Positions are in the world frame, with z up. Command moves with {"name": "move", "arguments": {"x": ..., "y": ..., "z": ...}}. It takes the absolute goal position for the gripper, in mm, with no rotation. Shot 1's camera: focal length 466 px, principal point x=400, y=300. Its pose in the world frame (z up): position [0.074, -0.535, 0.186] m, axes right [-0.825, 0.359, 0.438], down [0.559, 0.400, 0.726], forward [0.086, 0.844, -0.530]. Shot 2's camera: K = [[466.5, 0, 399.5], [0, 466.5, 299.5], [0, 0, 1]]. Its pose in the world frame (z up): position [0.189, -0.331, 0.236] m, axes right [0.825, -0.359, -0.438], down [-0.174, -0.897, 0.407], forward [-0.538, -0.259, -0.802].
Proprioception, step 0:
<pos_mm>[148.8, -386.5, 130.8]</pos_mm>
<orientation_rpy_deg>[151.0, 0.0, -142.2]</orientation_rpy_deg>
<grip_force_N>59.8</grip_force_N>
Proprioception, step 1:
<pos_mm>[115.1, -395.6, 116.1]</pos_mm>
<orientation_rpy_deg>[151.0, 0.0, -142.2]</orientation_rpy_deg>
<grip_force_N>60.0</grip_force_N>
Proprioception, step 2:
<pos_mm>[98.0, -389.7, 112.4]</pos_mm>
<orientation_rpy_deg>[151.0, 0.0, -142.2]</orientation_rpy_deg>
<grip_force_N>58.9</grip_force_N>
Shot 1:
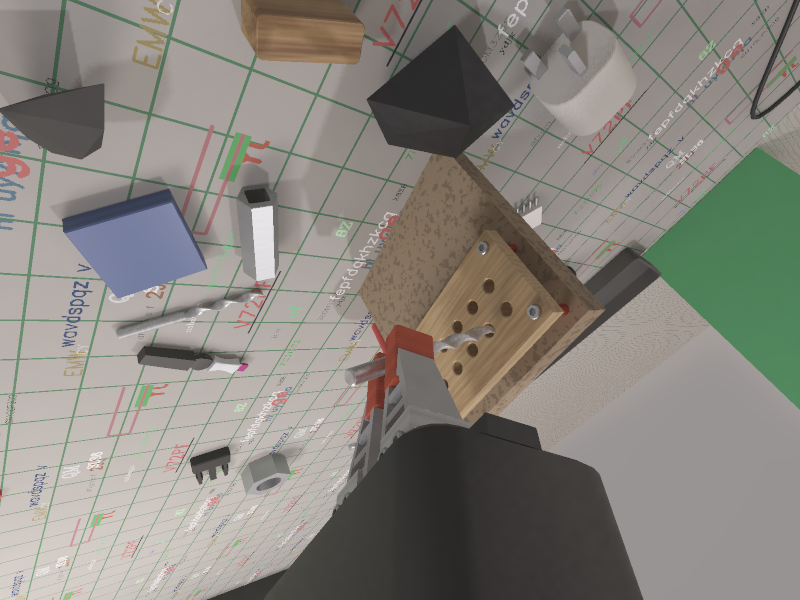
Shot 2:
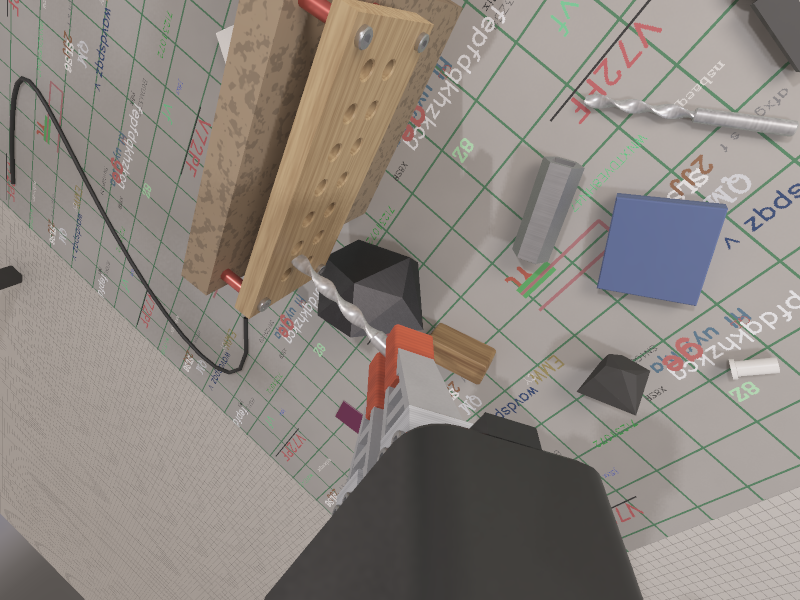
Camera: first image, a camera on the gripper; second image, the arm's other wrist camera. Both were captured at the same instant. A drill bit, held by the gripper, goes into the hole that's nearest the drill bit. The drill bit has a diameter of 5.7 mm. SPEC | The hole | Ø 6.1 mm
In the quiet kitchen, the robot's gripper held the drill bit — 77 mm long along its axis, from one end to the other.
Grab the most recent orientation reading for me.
[151.0, 0.0, -142.2]
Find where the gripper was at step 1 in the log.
[115.1, -395.6, 116.1]
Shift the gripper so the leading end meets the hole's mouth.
{"name": "move", "arguments": {"x": 98.8, "y": -386.3, "z": 110.8}}
